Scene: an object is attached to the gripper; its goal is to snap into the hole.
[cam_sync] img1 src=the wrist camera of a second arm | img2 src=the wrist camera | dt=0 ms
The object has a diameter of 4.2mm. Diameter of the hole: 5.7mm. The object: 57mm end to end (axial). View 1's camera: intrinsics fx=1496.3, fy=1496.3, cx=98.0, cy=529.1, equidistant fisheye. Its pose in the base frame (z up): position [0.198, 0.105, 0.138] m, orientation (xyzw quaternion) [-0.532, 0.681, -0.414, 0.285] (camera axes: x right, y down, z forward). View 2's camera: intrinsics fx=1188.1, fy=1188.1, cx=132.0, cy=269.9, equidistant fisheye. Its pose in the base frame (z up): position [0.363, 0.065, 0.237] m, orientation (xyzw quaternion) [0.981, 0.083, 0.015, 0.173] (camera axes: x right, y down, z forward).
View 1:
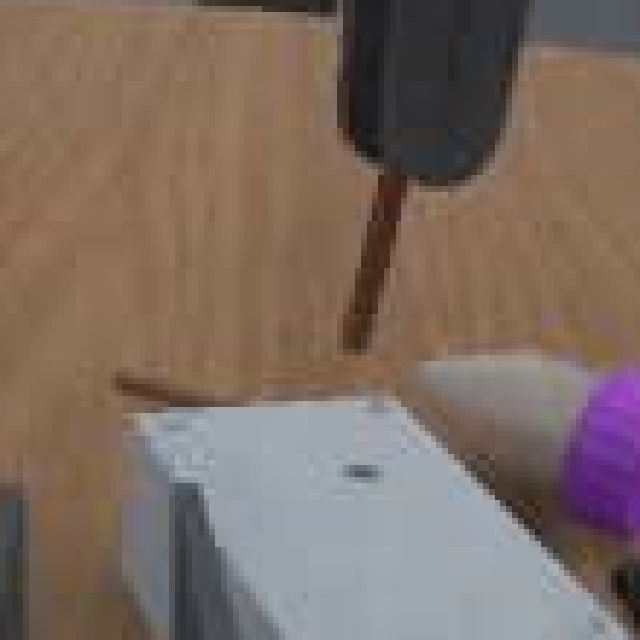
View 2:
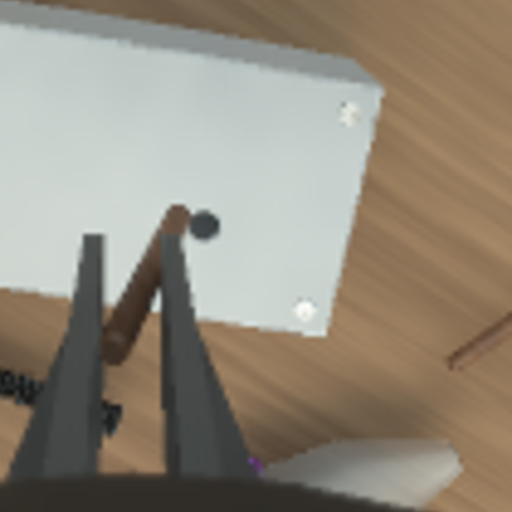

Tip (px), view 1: (353, 349)
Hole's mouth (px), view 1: (364, 471)
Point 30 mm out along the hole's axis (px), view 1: (389, 296)
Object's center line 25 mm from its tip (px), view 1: (389, 198)
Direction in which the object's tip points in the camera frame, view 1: [-0.11, 0.77, 0.63]
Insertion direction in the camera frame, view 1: [-0.05, 0.87, 0.49]
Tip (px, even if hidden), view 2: (179, 215)
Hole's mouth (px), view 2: (204, 226)
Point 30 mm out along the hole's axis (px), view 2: (215, 284)
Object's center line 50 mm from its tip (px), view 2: (122, 330)
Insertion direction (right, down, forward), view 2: [0.00, -0.34, 0.94]
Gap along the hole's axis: 24.8 mm
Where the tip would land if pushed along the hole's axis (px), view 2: (173, 174)
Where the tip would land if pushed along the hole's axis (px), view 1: (332, 497)
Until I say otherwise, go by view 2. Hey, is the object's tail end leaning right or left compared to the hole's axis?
Left
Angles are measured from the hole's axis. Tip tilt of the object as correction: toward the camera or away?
As correction, the tip should be tilted 3° toward the camera.
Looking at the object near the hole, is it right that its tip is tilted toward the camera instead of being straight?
No
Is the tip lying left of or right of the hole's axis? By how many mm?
Left, 4.0 mm
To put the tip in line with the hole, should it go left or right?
Right
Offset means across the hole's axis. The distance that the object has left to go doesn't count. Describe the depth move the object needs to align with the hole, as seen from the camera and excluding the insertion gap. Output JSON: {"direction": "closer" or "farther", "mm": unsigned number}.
{"direction": "farther", "mm": 10.6}
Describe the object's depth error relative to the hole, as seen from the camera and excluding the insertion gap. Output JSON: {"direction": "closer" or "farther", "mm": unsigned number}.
{"direction": "closer", "mm": 10.6}
